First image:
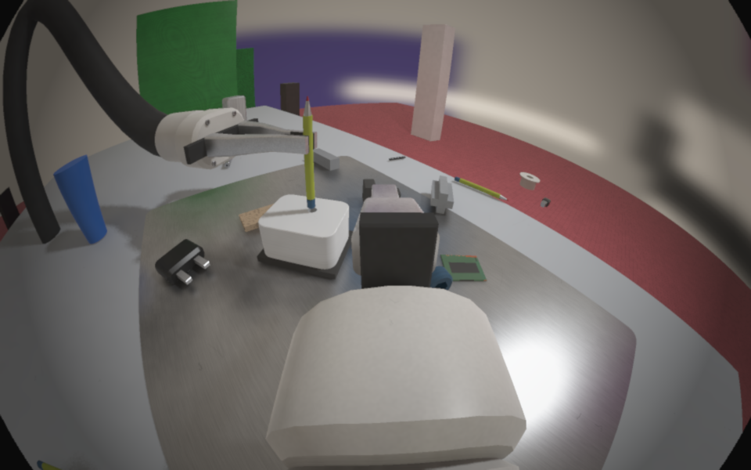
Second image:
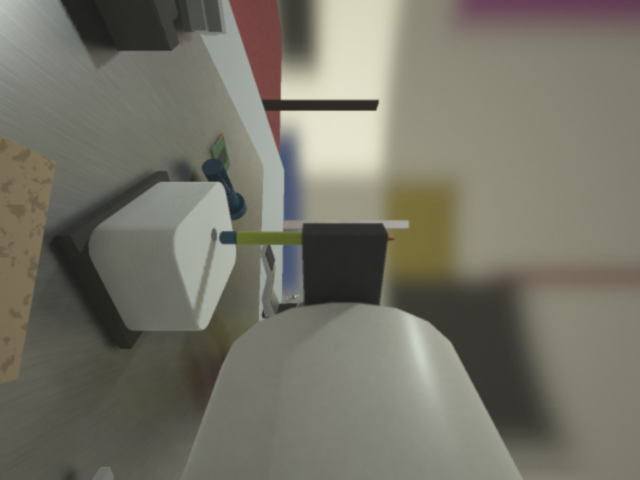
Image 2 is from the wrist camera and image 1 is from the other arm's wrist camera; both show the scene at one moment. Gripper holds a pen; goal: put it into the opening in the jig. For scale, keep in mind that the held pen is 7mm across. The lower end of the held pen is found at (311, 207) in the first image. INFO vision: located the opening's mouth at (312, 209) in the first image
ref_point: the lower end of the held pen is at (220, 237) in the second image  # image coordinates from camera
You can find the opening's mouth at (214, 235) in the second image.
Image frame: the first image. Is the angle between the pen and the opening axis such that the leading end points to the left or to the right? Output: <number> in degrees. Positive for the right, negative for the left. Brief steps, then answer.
Leading end at (311, 207)
50 mm back along its center line: (308, 149)
If it were straight, that would be at (308, 149)
The difference has a component of 0.2 px to the left
At about 1.34 px/mm, that's 0.2 / 1.34 = 0.1 mm
Its tail end leans asin(0.1 / 50) = 0° that way
Answer: 0

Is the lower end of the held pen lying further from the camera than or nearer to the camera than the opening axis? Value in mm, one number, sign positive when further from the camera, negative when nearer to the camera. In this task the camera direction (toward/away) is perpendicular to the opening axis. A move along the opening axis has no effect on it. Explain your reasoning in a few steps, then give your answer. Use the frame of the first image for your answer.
The first image: leading end at (311, 207), opening at (312, 209)
The second image: leading end at (220, 237), opening at (214, 235)
Let g be the gap along the axis, d the offset away from the first image's camera, and s the offset to the right in the first image
s ≈ -0.5 mm
In the first image it looks 2.2 mm out along the axis: 0.86 g + 0.51 d = 2.2
In the second image it looks 3.2 mm out along the axis: 0.94 g - 0.29 d + 0.2 s = 3.2
Solving: g = 3.2 mm, d = -1.1 mm
Answer: -1.1

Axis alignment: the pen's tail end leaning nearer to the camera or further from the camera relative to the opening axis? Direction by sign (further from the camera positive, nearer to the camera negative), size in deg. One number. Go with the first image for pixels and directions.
-1
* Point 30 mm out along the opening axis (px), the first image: (310, 177)
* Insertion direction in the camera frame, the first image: [-0.07, 0.82, 0.57]
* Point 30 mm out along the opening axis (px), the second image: (272, 235)
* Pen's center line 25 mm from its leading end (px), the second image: (268, 238)
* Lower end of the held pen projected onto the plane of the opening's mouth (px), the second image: (214, 237)
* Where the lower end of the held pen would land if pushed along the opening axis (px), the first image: (311, 210)
